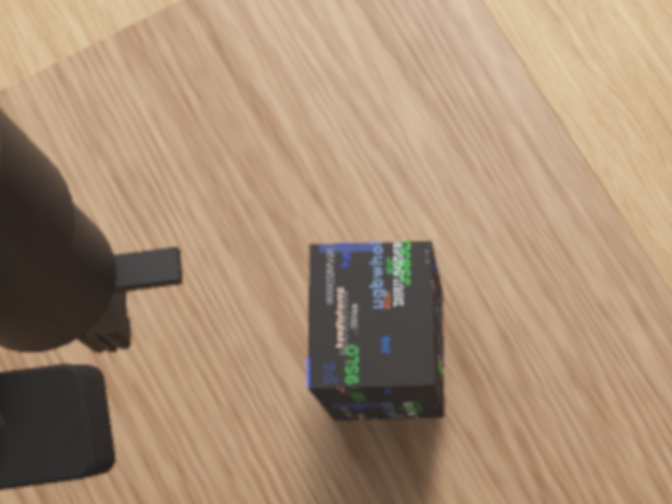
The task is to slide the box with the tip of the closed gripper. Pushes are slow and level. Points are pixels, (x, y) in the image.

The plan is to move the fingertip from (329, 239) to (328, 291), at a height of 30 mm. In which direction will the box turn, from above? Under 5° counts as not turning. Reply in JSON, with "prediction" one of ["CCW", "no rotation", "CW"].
{"prediction": "CCW"}
